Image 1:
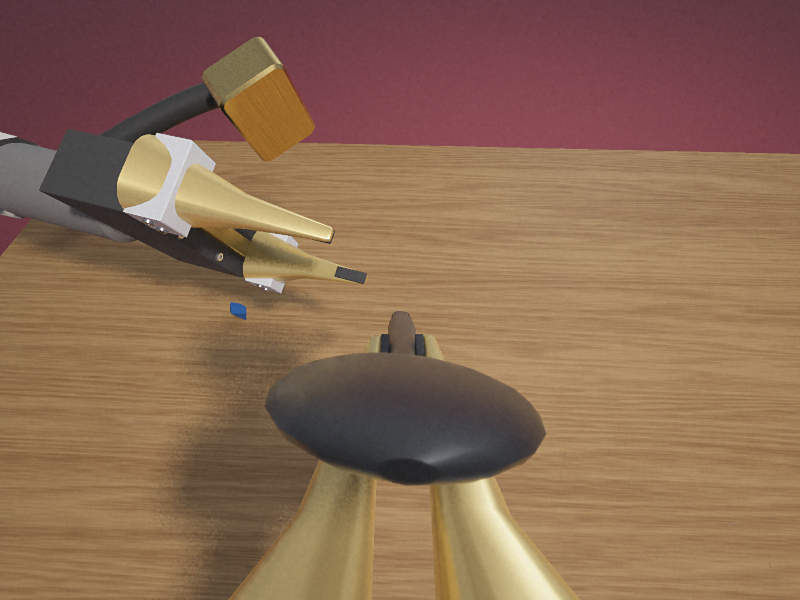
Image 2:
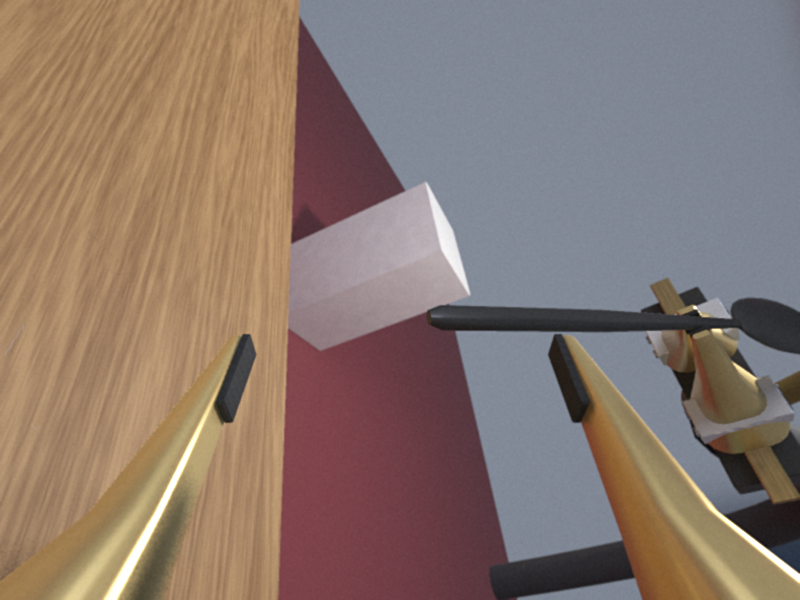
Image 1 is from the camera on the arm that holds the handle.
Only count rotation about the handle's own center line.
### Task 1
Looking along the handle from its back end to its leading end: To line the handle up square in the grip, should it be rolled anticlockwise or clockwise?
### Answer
Anticlockwise

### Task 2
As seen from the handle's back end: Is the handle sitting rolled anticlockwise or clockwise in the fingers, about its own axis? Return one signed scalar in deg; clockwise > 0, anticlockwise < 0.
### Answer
6

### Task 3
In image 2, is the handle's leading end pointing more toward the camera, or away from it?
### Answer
Toward
